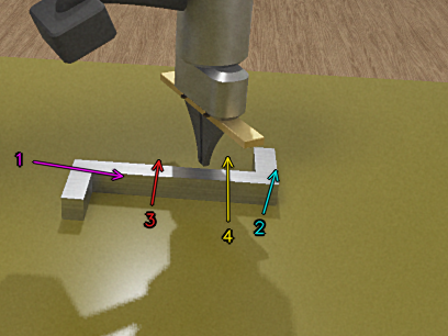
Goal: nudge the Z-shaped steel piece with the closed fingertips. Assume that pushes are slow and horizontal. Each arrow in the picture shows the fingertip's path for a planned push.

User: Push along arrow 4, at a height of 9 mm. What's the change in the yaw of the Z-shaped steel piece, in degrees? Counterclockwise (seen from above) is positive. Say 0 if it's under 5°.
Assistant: 33
